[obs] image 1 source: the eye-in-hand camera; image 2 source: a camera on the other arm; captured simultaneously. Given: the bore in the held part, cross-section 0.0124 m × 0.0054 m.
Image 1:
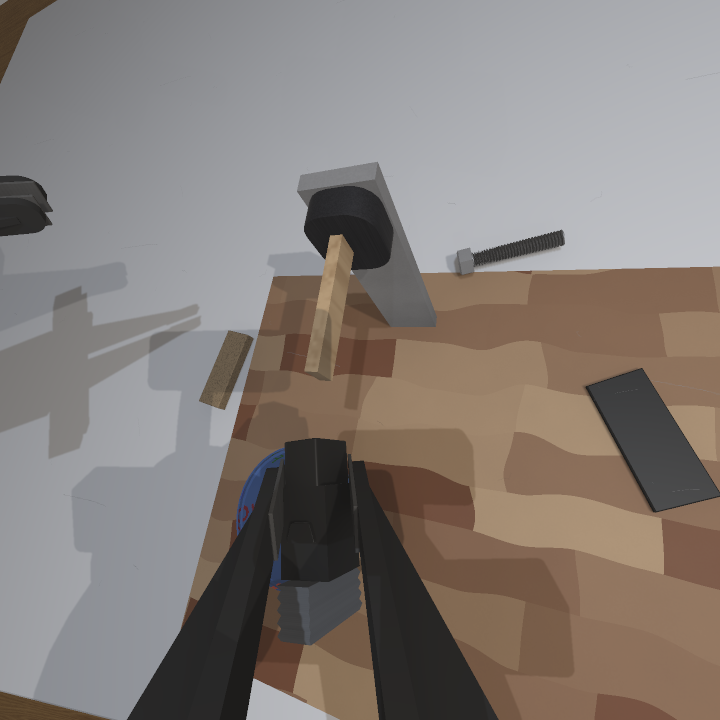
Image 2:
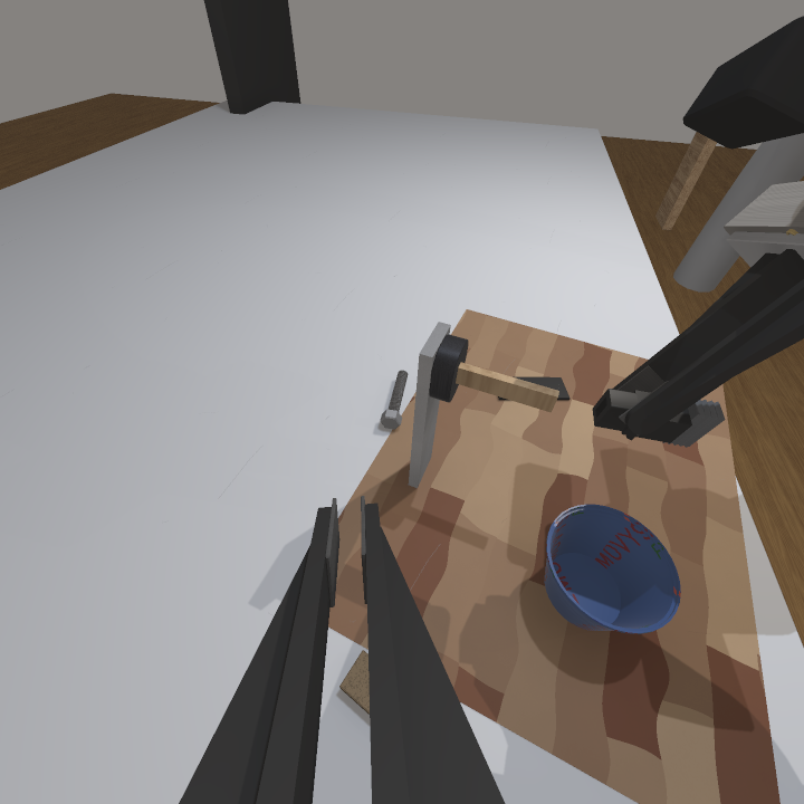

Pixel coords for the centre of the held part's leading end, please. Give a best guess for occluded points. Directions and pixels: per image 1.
(316, 441)

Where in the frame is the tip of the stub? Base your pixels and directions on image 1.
(318, 376)

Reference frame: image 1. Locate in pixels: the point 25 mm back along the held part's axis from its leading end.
(320, 523)

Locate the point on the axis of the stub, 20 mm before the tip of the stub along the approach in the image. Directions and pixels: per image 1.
(308, 433)

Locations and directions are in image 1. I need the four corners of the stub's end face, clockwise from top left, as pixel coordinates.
(304, 371), (317, 372), (332, 381), (319, 380)

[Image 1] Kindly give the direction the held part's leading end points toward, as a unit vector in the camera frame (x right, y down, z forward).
[-0.08, -0.95, 0.31]

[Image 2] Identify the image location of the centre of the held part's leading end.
(601, 407)

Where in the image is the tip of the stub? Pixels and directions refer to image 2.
(555, 401)

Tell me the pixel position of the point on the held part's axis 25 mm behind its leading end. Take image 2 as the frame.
(650, 416)

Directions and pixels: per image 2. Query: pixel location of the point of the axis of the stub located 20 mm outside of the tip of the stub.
(594, 413)

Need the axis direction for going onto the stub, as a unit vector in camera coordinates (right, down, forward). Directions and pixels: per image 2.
[-0.92, -0.30, 0.26]

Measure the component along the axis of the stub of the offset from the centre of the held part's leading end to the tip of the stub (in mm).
22.4

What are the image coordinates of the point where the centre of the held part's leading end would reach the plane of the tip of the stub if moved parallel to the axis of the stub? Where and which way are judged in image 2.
(557, 394)

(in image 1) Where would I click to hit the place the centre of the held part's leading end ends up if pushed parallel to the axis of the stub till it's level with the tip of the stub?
(327, 375)

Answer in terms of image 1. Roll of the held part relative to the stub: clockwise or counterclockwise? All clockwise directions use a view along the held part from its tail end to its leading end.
counterclockwise

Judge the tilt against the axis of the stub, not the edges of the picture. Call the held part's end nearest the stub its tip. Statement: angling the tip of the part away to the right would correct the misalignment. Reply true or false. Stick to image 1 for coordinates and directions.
true

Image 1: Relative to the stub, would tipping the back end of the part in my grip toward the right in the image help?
No

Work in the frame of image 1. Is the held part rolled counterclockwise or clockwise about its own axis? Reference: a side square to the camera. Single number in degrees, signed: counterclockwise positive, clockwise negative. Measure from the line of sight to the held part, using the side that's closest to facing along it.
33

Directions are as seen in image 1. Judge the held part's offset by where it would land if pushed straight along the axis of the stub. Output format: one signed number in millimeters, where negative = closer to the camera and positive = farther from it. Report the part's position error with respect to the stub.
-3.3

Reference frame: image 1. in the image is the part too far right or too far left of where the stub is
too far right

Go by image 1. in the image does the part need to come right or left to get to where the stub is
left

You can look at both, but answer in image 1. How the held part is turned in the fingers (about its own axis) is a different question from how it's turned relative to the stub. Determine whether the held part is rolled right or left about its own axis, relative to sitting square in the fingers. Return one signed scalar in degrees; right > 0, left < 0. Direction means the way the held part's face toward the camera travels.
-30

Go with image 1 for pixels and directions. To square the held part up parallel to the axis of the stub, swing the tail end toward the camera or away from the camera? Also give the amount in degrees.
4 deg away

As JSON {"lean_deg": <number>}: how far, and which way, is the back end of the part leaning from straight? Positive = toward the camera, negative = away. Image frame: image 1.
{"lean_deg": 4}

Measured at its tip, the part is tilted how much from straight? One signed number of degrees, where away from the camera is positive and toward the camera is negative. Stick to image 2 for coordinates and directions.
-11°
